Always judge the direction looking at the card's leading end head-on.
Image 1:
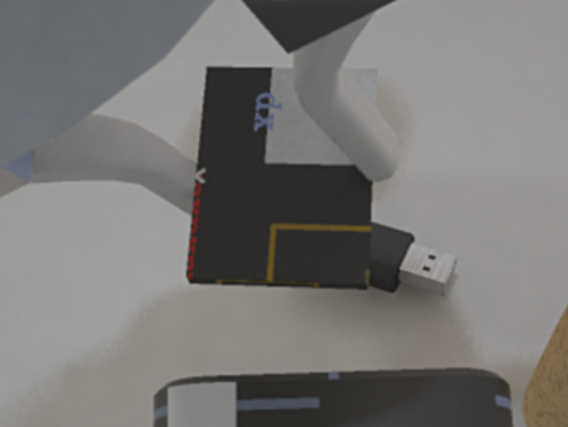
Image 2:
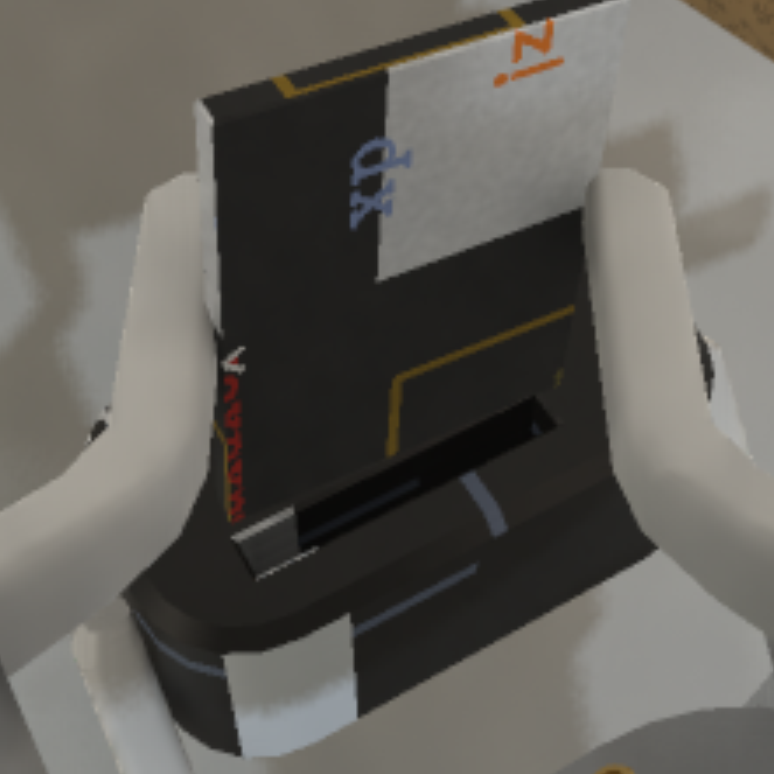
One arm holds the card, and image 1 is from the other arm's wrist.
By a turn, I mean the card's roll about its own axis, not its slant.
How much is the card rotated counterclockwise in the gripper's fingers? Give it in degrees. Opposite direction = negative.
-28.7

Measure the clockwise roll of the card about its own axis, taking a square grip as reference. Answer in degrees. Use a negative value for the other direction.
28.7
